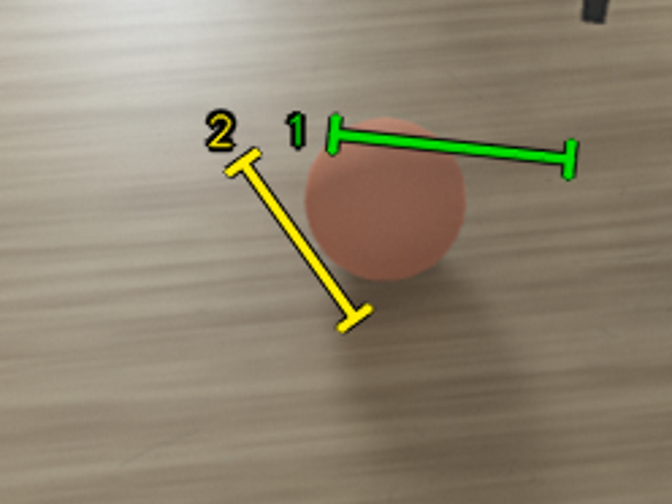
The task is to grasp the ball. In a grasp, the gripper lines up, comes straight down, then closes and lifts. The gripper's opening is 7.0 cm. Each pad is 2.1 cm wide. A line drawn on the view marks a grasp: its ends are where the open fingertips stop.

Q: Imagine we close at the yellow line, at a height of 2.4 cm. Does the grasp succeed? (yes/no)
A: no
